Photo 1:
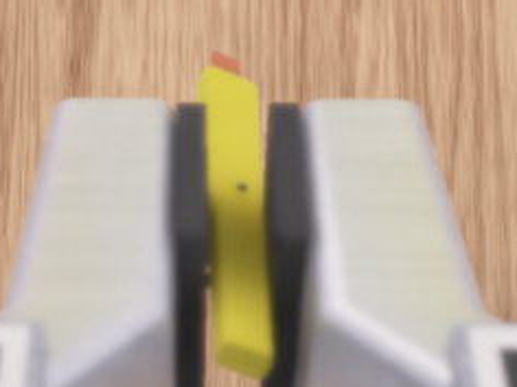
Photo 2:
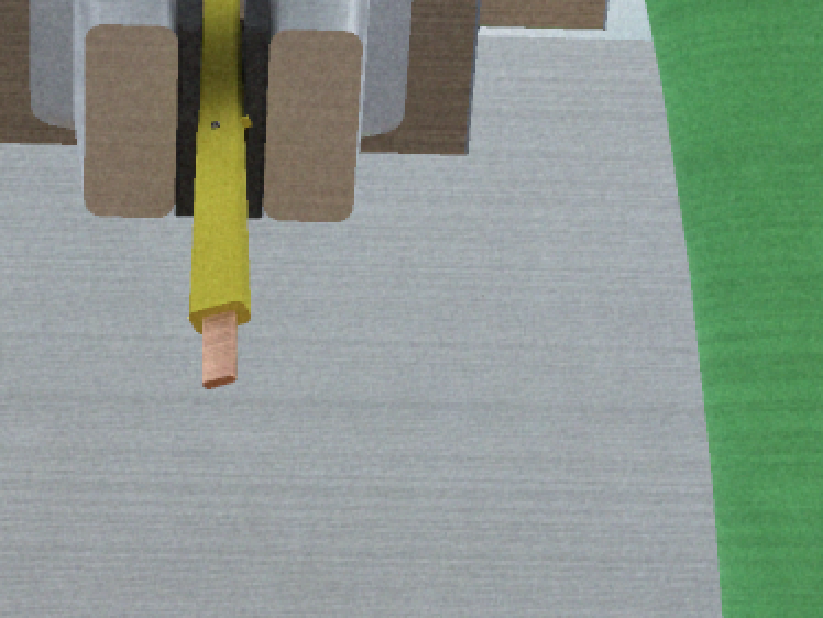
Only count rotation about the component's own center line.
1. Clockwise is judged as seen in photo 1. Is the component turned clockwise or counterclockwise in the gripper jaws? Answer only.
clockwise

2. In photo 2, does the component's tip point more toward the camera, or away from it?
toward

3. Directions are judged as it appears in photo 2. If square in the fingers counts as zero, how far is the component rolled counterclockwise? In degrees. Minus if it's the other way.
23
